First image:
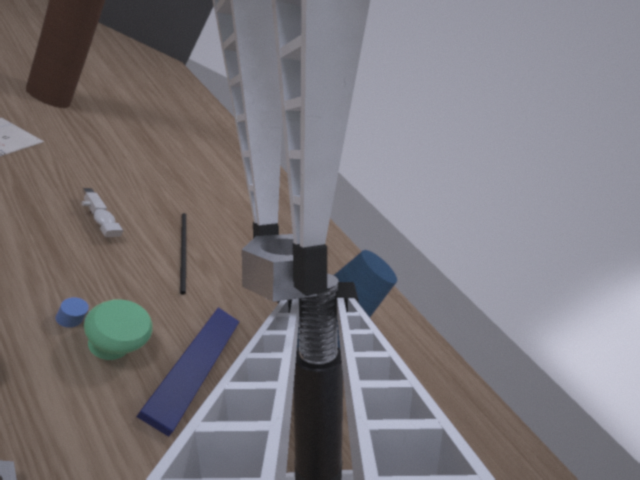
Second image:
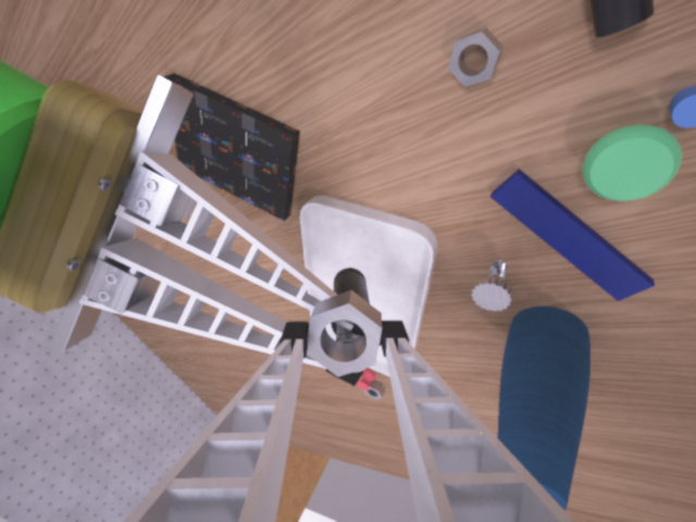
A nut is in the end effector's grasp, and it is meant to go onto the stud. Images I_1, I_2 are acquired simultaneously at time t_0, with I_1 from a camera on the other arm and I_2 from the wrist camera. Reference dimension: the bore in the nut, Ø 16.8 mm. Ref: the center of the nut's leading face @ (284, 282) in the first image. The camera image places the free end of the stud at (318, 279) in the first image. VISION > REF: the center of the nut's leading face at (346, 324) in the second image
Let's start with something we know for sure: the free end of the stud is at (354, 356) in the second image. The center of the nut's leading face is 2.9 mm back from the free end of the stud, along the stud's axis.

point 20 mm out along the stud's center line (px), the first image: (318, 228)
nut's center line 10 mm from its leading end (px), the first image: (285, 256)
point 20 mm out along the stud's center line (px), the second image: (355, 384)
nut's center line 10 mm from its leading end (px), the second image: (344, 336)
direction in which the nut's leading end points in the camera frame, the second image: [0.08, -0.28, 0.96]
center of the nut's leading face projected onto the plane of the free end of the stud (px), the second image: (346, 321)
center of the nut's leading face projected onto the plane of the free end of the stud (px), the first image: (284, 289)
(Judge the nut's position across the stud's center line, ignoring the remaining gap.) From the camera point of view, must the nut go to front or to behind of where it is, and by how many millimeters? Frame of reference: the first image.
To behind, 9.9 mm
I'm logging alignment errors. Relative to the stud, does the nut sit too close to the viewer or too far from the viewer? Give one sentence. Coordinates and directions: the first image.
It sits too close to the viewer.
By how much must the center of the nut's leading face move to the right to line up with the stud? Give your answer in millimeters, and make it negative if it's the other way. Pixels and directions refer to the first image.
12.6
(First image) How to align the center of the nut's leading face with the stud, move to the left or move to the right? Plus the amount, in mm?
right, 12.6 mm
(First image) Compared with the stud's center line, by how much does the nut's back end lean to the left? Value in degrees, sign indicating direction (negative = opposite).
-3
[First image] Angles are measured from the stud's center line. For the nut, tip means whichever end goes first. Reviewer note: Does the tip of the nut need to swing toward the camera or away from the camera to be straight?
The tip needs to swing 4° toward the camera.
